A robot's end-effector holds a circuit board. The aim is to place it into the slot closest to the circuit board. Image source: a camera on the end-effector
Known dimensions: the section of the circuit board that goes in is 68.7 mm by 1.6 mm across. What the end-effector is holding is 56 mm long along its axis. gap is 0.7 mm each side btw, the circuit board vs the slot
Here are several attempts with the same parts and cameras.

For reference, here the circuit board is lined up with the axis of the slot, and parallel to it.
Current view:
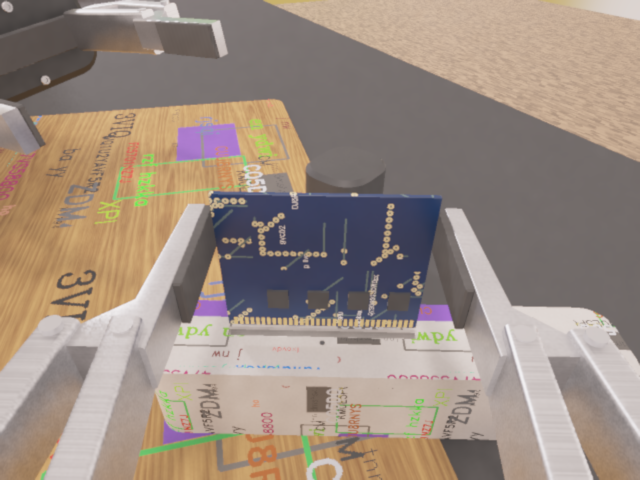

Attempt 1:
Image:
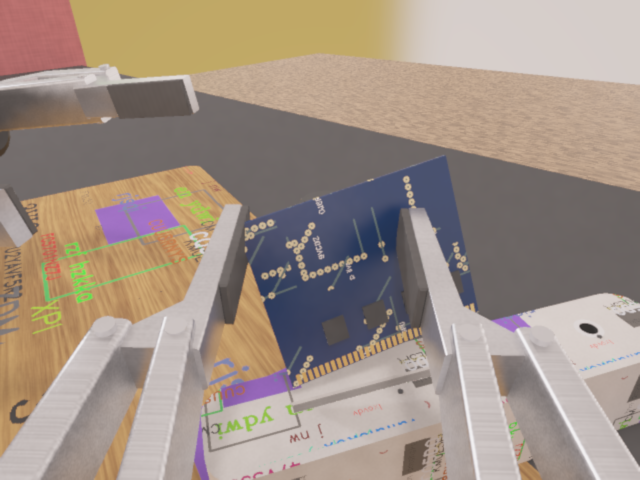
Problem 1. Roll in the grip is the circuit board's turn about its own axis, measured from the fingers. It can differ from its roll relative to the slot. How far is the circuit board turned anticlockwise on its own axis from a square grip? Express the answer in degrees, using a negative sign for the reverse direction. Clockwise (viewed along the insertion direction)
15.6
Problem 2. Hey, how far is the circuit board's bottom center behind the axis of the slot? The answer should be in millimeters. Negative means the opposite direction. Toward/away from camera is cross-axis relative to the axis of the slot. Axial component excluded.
4.1
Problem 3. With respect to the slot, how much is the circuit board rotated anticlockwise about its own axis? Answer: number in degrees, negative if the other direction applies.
-0.2
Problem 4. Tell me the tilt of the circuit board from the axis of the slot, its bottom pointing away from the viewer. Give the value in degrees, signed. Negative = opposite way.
-10.7
